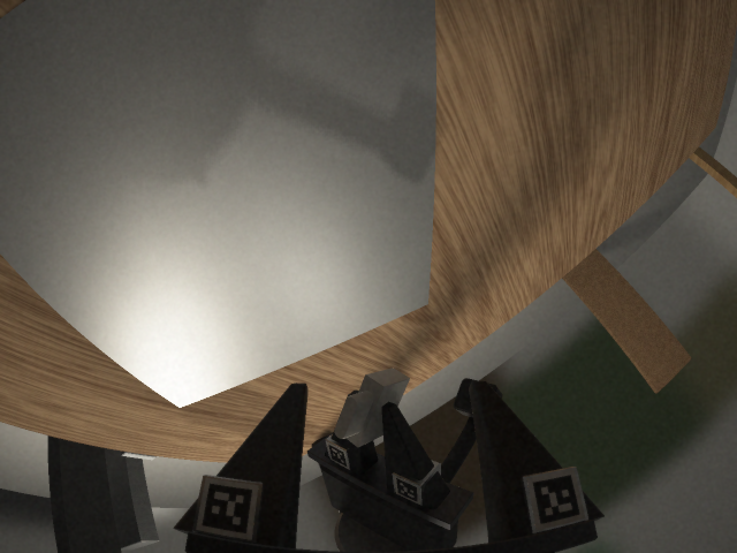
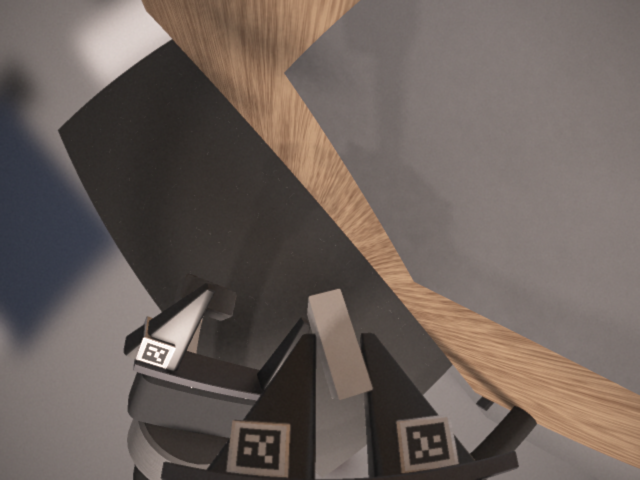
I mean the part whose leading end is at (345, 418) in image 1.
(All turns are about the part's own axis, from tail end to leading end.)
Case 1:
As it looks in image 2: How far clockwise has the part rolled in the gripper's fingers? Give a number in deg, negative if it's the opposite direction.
-16
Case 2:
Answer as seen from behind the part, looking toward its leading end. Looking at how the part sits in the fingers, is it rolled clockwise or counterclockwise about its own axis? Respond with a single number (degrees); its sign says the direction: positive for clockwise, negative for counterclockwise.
-16
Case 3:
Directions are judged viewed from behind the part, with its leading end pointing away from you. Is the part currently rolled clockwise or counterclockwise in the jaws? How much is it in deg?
16 degrees counterclockwise
